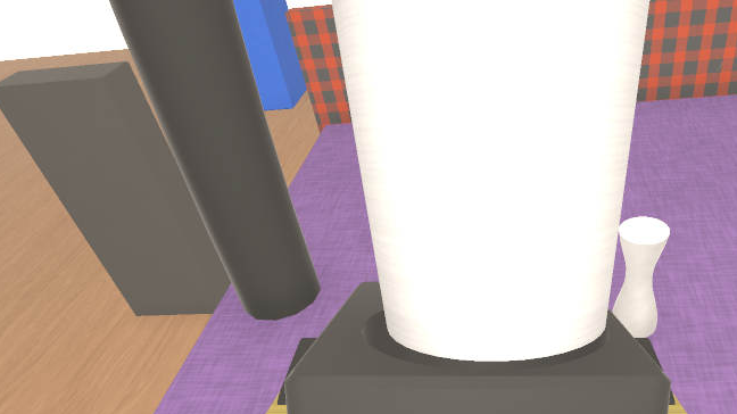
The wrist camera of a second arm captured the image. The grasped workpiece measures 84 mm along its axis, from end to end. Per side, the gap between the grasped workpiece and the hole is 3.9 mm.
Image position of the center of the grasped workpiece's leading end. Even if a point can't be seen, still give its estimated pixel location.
[495, 319]
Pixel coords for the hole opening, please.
[484, 324]
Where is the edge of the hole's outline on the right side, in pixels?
[606, 326]
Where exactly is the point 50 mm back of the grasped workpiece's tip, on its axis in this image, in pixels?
[491, 77]
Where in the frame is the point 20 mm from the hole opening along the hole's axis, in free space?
[485, 237]
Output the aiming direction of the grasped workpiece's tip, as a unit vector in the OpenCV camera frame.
[0.03, 0.95, 0.30]
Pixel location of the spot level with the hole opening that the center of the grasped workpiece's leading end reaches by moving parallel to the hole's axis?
[495, 329]
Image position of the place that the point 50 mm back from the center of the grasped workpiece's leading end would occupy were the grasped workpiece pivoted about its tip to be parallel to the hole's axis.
[498, 78]
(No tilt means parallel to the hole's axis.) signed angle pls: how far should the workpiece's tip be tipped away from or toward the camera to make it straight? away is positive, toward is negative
-2°
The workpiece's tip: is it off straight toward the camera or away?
Away, by 2°.
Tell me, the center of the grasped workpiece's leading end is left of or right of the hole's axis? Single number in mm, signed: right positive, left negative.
2.4
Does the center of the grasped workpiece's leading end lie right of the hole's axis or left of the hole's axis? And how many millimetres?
right, 2.4 mm
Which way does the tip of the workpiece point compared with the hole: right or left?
Right
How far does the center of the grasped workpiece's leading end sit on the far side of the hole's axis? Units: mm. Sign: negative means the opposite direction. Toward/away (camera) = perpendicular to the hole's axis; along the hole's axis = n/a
-3.5
